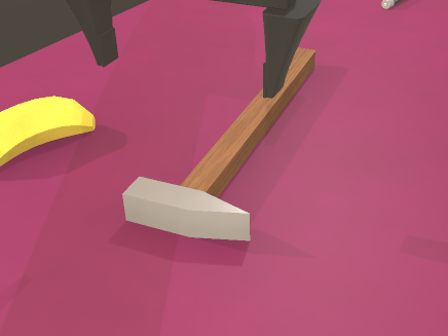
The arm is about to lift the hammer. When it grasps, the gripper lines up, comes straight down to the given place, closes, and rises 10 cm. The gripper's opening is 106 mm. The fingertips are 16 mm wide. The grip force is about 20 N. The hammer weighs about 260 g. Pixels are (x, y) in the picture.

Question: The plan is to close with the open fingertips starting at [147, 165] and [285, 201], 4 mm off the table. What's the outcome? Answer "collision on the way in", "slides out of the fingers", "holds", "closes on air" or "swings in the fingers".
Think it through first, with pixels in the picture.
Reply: Way in: clear.
The fingers overlap it by 12 mm from their tips.
Width at the pads: 18 mm
Once gripped, the pads press on it head-on.
Weight: about 260 g
Center of mass: [193, 190], 21 mm horizontally from the middle of where it's gripped
The pads can hold that.
Answer: holds
